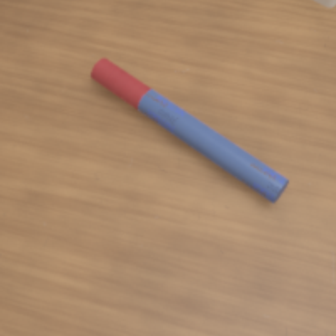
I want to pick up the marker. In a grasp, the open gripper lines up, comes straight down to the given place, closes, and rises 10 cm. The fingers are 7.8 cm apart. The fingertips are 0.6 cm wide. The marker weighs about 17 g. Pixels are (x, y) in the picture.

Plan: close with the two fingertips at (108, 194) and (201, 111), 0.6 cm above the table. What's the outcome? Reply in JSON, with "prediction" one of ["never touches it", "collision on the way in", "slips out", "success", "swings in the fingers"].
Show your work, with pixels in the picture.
Way in: clear.
The fingers overlap it by 1.0 cm from their tips.
Width at the pads: 1.5 cm
Once gripped, the pads press on it head-on.
Weight: about 17 g
Center of mass: (183, 125), 0.0 cm horizontally from the middle of where it's gripped
The pads can hold that.
Answer: {"prediction": "success"}
